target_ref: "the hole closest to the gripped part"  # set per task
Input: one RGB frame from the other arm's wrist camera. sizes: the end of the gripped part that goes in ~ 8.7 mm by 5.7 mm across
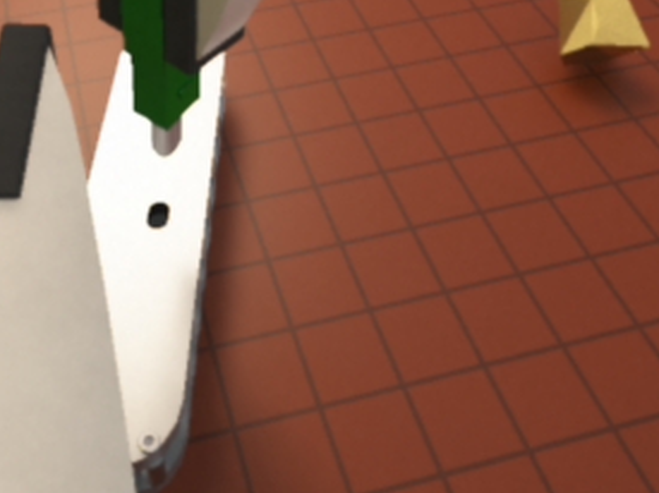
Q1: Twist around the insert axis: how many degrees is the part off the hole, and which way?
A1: 29.9°, clockwise
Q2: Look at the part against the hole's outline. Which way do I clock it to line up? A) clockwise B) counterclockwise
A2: B
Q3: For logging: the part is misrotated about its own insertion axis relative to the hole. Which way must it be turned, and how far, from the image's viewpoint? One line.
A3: counterclockwise 29.9 degrees
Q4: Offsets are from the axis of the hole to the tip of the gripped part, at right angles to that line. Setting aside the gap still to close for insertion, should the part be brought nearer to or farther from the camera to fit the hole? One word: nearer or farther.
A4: nearer
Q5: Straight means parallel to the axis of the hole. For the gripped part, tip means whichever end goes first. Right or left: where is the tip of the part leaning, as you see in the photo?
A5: left
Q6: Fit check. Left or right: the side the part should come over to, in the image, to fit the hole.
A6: Left
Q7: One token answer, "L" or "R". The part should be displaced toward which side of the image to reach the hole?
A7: L
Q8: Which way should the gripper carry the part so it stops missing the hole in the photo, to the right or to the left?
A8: It should carry it to the left.
